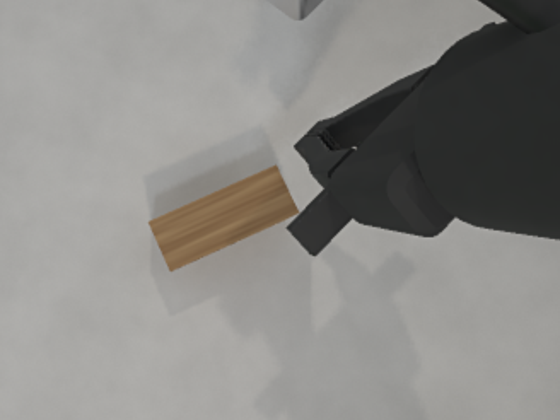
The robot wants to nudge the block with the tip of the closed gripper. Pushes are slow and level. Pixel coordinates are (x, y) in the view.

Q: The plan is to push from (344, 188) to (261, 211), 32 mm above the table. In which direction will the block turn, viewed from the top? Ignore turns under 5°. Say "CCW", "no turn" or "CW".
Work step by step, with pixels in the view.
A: In the view, it goes mostly left.
The center of mass is at (220, 221).
The push's line passes through the center of mass.
Pushing left, through the center of mass, slides it with almost no turn.
Answer: no turn
